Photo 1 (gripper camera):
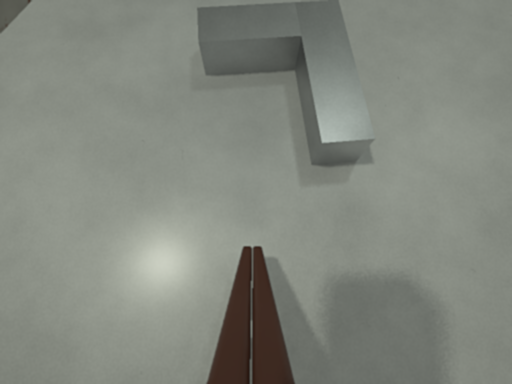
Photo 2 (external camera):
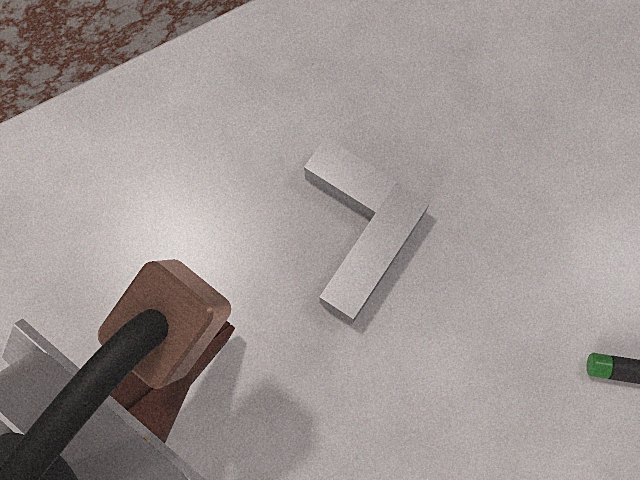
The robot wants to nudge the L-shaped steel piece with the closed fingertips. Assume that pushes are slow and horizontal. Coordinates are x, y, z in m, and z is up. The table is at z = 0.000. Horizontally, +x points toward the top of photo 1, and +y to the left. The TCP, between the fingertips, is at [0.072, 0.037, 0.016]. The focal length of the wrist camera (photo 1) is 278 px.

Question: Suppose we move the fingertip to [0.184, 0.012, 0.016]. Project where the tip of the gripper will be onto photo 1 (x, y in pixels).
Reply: [303, 27]

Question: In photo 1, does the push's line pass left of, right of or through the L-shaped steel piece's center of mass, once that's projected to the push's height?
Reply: Through it

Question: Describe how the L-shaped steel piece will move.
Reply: It slides along with almost no turn.
